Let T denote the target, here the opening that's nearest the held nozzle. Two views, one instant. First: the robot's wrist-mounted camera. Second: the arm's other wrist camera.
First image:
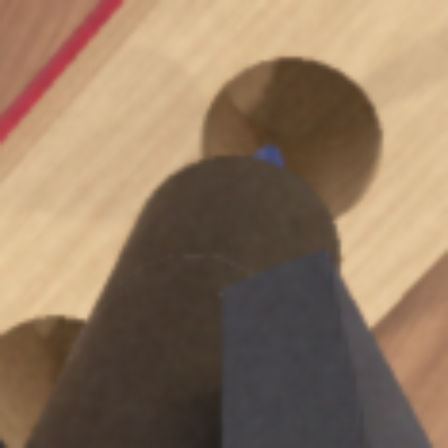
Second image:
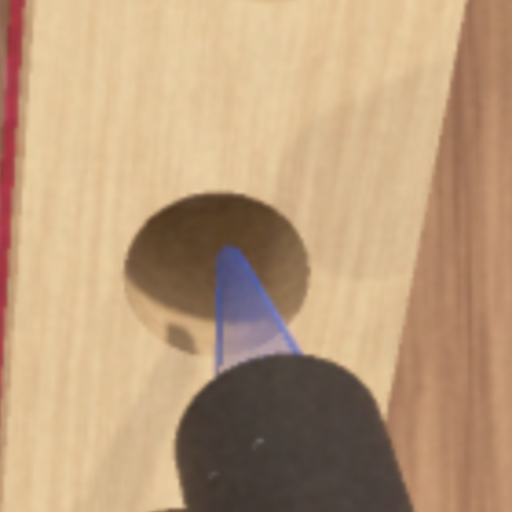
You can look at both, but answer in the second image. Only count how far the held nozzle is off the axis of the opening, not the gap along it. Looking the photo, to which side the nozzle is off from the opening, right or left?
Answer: Right

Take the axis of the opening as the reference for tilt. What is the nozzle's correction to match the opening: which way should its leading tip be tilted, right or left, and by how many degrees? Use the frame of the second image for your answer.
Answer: Right, 3 degrees

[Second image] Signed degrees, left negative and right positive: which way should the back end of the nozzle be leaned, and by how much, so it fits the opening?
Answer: -3°

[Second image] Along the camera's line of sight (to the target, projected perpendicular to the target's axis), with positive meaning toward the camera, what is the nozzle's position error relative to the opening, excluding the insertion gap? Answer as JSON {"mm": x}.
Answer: {"mm": 2}

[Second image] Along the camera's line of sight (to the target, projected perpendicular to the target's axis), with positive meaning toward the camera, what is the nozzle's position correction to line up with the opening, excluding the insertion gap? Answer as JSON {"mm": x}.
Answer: {"mm": -2}

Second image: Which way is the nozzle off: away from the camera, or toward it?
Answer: toward
